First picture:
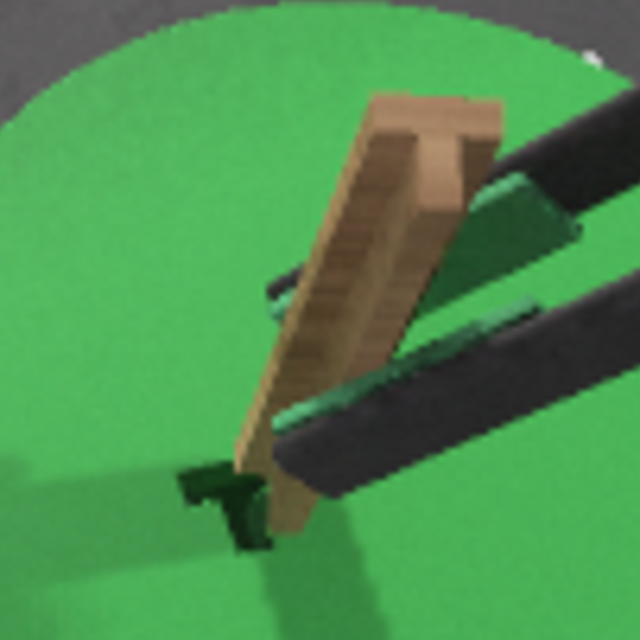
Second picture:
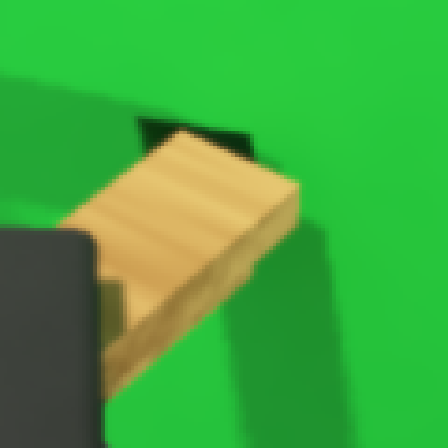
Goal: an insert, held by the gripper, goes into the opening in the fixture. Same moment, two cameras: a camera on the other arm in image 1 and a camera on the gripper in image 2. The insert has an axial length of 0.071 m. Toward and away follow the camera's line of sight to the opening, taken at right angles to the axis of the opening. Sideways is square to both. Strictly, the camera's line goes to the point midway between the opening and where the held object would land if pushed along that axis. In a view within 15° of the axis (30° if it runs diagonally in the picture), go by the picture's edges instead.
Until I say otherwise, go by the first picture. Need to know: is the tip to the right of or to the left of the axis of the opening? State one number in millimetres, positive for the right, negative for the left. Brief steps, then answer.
Tip at (285, 490), opening at (240, 506)
Gap along the axis ≈ 2.4 mm
Pushed straight in, it lands at (281, 499)
Its miss has a component of 36.7 px to the right
Scale that way ≈ 7.83 px/mm
Offset = 36.7 / 7.83 = 4.7 mm
So: +4.7

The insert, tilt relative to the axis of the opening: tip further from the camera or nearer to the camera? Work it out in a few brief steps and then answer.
If it were straight, the insert would be seen about 32° from end-on
It's seen about 29° from end-on
Its back end leans 32 - 29 = 3° nearer to the camera, so its tip points further from the camera
So: further

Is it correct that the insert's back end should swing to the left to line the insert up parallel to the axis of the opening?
yes

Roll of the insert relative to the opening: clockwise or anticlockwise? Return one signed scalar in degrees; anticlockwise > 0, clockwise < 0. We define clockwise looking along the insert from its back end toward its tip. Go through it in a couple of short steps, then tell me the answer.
Across its tip, its midline runs from (236, 487) to (334, 493)
Matched to the opening, that would run from (238, 500) to (331, 480)
So it's rolled about 17° clockwise
So: -17

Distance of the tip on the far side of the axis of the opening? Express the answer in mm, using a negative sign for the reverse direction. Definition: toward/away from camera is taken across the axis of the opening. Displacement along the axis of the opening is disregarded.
+3.0

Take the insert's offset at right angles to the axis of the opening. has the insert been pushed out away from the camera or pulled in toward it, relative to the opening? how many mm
pushed out away from the camera, 3.0 mm
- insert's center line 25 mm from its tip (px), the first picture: (329, 392)
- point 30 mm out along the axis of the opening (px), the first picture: (284, 377)
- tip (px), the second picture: (236, 214)
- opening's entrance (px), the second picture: (203, 191)
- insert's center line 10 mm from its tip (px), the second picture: (168, 270)
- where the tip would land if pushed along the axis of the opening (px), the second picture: (252, 202)
